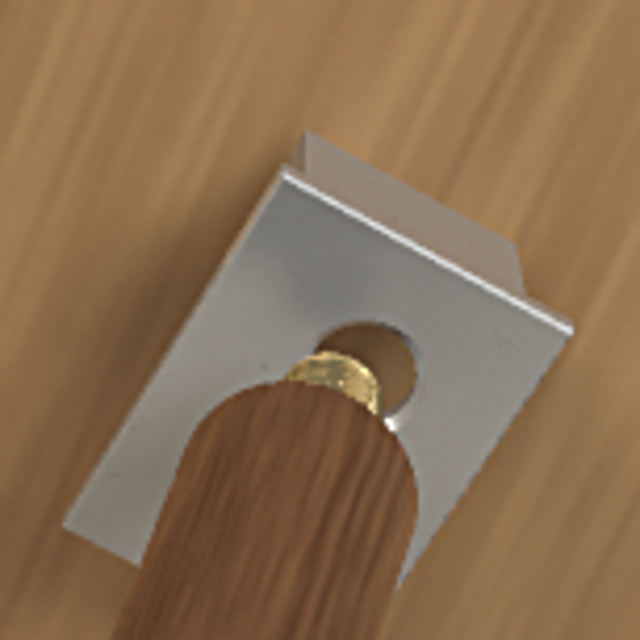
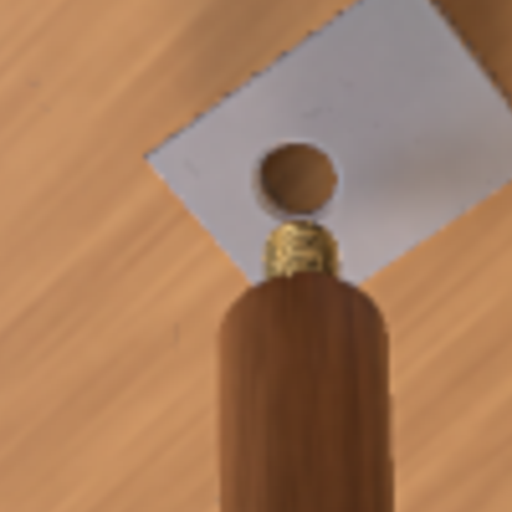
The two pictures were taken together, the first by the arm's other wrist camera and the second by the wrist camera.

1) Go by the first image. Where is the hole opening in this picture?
(362, 379)

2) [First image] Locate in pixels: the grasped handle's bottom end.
(330, 402)

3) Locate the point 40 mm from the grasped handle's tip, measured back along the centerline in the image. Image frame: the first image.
(259, 599)

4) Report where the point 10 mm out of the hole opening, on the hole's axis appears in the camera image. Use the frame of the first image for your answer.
(364, 428)

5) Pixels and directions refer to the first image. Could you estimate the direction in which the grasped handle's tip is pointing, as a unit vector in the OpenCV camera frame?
[0.17, -0.20, 0.96]

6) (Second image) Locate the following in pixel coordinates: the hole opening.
(297, 181)

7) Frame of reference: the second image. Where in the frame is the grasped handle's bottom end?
(300, 250)

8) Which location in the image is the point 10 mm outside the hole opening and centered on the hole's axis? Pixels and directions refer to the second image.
(291, 209)

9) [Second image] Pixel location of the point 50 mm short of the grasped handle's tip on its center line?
(307, 507)

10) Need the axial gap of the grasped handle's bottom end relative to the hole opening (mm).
12.4 mm

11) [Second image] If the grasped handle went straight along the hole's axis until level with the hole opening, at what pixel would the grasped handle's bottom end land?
(308, 214)

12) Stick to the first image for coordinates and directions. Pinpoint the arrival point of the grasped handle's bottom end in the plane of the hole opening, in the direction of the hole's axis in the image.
(330, 342)

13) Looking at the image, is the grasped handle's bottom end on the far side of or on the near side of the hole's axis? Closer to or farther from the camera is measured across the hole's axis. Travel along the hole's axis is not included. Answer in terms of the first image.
near side

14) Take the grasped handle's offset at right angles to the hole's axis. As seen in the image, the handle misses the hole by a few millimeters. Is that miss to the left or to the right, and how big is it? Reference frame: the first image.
To the left, 3.0 mm

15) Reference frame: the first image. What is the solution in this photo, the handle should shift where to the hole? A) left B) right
B

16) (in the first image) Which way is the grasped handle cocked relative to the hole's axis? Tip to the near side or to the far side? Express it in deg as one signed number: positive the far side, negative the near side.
6.0

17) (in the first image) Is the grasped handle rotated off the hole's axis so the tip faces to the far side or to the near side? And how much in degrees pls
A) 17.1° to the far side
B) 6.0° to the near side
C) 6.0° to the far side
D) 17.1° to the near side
C

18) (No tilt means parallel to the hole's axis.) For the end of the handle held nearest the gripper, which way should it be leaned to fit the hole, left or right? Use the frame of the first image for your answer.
right

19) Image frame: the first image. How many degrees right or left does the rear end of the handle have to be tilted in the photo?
7.7° right.

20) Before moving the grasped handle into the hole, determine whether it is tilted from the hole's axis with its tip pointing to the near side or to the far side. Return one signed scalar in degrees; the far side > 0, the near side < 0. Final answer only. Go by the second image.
-7.2

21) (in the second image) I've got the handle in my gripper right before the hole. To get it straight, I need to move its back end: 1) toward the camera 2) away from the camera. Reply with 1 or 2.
1

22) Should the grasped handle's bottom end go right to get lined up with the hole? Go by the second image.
no

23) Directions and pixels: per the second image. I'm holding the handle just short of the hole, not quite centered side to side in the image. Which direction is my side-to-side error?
Rightward.
